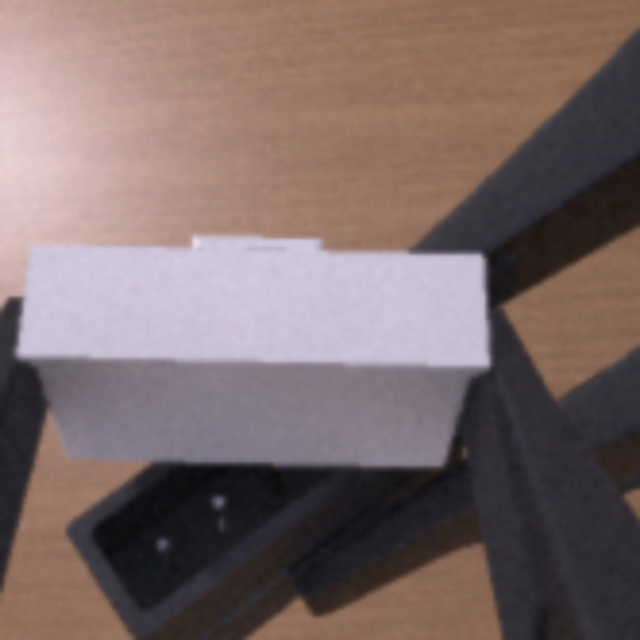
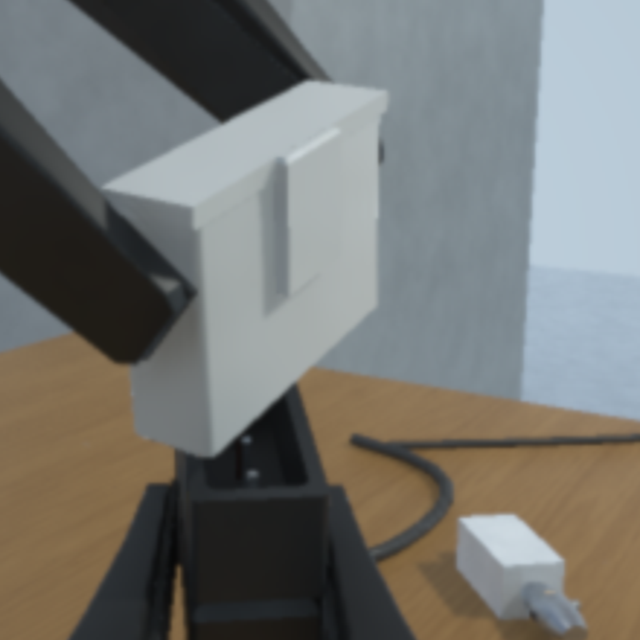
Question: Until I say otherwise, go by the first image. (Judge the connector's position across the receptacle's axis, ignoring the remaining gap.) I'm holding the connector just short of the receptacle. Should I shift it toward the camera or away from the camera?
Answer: I should shift it toward the camera.
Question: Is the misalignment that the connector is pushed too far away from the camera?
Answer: Yes
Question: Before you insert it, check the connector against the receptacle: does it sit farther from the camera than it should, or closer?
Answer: Farther
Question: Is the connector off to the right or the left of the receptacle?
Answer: It's off to the left.
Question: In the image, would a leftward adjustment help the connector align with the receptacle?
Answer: No
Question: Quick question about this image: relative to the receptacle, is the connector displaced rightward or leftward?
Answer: It's displaced leftward.
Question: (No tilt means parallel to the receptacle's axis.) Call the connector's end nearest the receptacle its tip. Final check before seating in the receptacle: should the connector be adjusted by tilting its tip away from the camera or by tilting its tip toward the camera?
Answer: It should be adjusted by tilting its tip 2° toward the camera.
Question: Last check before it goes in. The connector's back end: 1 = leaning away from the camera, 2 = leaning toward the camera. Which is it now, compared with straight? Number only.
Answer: 2
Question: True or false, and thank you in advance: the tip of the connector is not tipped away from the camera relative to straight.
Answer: False
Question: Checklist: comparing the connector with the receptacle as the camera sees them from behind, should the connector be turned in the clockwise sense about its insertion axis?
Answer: No
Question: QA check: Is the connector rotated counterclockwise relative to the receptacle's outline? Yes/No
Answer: No
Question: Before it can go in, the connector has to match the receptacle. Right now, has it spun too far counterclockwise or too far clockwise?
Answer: clockwise
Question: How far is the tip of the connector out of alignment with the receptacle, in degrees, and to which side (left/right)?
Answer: 4 degrees, left
